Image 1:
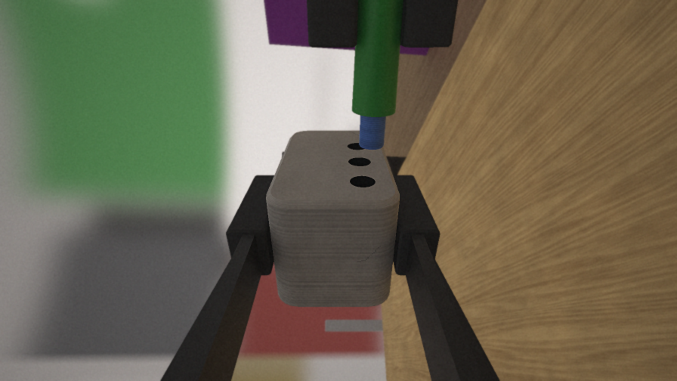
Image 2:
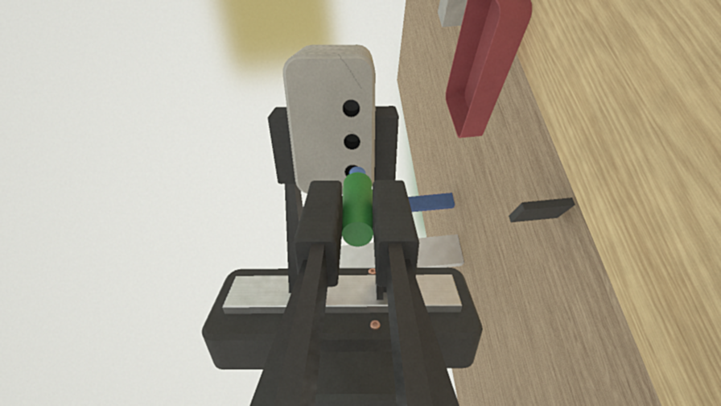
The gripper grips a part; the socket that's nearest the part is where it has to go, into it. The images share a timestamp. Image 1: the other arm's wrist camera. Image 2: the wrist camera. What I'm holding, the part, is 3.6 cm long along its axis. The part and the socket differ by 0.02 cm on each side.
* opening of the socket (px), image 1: (362, 181)
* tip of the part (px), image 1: (371, 145)
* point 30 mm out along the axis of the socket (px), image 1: (368, 46)
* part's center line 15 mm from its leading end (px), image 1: (375, 80)
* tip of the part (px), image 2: (357, 173)
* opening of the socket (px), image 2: (352, 172)
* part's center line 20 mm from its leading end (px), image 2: (357, 203)
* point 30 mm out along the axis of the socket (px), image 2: (350, 213)
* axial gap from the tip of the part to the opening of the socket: 8.2 mm
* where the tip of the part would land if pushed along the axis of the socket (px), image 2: (357, 164)
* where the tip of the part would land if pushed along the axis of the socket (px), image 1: (369, 175)

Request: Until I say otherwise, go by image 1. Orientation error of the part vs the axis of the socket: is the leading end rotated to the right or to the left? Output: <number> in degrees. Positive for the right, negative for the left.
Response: 0

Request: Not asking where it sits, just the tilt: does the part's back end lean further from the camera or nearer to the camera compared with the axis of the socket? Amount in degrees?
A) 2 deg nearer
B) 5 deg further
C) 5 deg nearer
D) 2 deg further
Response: A

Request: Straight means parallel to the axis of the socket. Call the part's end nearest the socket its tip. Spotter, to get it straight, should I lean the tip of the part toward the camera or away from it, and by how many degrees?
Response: Toward the camera, 2°

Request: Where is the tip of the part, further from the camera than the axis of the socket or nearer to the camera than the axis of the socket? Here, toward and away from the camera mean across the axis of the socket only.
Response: further

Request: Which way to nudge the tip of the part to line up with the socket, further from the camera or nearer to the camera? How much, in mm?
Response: 3.4 mm nearer

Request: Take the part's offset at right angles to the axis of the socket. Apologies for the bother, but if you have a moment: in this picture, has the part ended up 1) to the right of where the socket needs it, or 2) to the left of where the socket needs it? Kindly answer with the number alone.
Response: 1

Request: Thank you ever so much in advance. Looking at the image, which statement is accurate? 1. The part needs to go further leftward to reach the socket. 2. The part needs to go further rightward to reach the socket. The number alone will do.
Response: 1

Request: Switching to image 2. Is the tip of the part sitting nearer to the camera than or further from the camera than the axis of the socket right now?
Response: nearer

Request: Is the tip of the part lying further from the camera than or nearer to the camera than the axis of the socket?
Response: nearer

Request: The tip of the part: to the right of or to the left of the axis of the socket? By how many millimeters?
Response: 1.9 mm right
